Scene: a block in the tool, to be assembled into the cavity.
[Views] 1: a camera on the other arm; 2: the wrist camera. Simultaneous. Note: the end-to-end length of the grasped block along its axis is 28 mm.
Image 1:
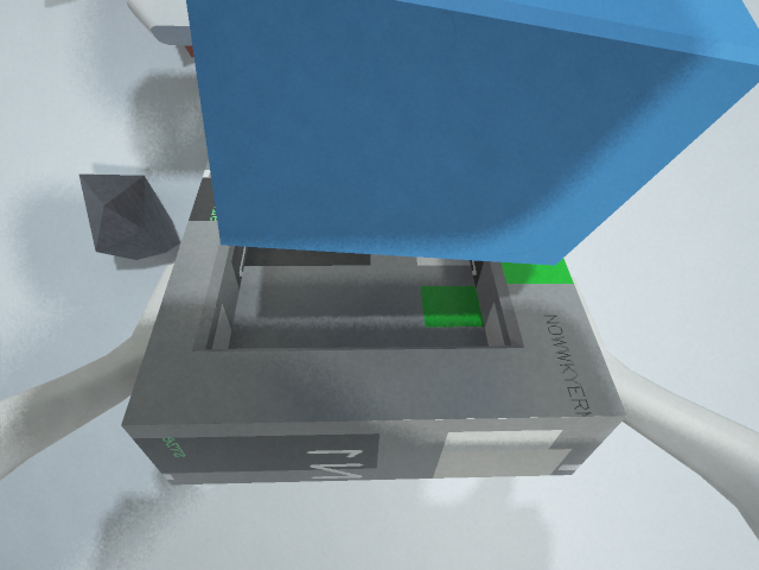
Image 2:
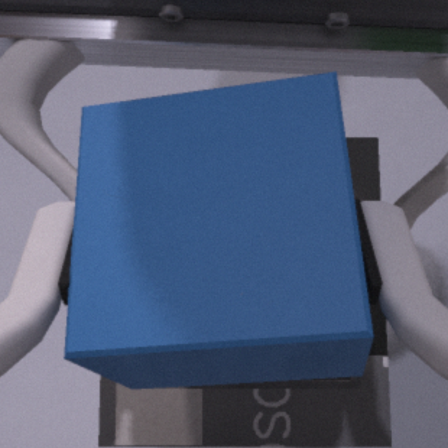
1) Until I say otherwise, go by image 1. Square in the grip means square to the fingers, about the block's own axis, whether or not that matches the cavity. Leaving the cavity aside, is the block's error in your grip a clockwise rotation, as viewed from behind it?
No

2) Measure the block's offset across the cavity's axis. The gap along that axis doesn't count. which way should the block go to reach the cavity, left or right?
left

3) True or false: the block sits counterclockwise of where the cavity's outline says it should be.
True.

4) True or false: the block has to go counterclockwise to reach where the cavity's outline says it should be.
False.

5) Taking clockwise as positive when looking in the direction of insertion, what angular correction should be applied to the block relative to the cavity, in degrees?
3.0°

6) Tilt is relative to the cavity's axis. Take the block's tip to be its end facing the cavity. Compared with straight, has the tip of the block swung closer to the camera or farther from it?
farther

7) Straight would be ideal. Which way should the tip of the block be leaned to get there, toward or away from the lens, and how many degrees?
Toward the lens, 14.2°

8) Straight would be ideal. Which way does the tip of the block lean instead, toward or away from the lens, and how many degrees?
Away from the lens, 14.2°

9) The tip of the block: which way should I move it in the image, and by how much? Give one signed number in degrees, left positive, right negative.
-10.6°
